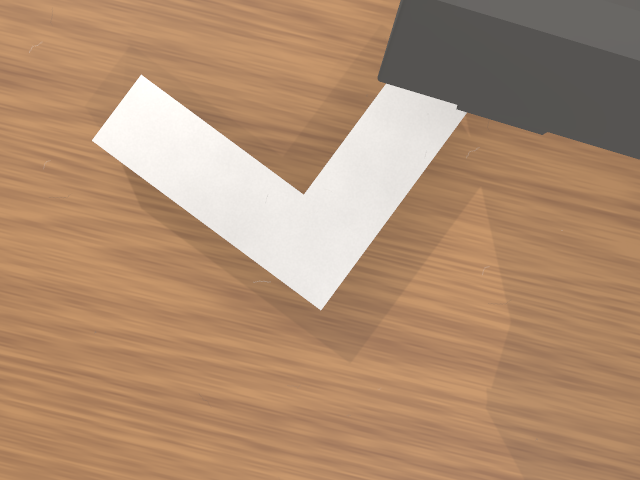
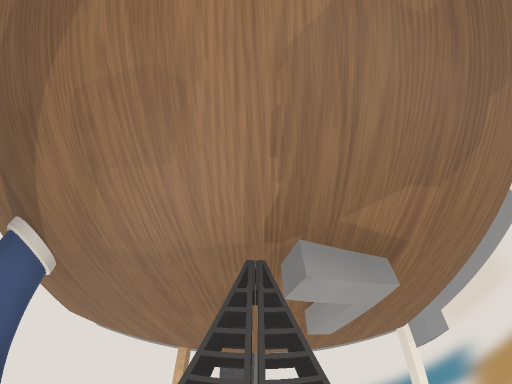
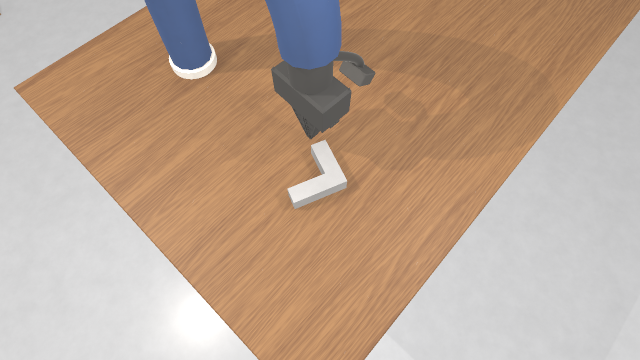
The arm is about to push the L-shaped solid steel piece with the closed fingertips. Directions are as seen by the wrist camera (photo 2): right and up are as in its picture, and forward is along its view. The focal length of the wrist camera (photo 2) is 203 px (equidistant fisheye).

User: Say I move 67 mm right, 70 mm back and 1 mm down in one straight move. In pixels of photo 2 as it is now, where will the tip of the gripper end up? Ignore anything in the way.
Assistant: [446, 317]

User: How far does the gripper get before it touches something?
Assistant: All the way

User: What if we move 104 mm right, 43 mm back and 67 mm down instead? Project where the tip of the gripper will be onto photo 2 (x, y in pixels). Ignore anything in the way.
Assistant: [417, 363]

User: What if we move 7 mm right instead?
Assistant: [267, 269]

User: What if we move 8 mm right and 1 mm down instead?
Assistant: [269, 270]
